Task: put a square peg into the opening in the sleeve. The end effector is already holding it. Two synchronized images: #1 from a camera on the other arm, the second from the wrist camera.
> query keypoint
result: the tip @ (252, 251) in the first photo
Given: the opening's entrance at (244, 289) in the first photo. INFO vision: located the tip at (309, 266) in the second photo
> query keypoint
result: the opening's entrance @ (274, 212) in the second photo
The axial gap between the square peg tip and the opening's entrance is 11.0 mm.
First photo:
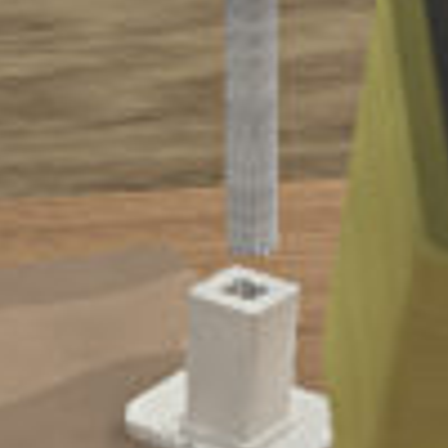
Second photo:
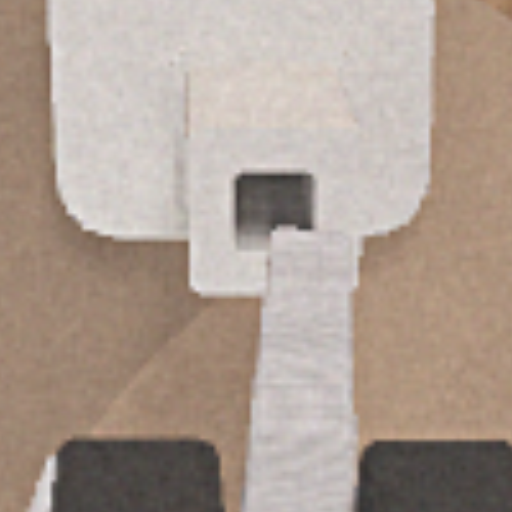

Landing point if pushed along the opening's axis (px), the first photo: (249, 296)
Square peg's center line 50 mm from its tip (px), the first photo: (251, 19)

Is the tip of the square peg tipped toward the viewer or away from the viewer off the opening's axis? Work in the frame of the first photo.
Toward
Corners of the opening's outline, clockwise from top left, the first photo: (216, 290), (239, 277), (272, 288), (249, 301)
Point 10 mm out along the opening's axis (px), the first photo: (246, 248)
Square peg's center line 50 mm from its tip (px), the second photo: (299, 476)

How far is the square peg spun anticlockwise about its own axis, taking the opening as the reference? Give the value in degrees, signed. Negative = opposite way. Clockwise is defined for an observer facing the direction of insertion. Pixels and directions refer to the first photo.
-1
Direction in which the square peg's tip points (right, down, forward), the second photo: [0.14, -0.46, 0.87]

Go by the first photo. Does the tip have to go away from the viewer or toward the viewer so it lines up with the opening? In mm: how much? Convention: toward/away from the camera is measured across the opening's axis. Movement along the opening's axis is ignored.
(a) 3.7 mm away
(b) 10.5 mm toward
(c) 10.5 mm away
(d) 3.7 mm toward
a

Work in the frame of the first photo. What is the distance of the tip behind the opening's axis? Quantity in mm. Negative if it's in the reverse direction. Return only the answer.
-3.7
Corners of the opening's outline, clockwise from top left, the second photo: (232, 172), (316, 172), (315, 251), (233, 251)
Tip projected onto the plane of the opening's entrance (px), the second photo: (302, 233)

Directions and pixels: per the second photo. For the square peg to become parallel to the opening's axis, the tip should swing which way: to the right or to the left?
Left

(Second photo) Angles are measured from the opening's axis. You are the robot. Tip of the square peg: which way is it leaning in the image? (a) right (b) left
a
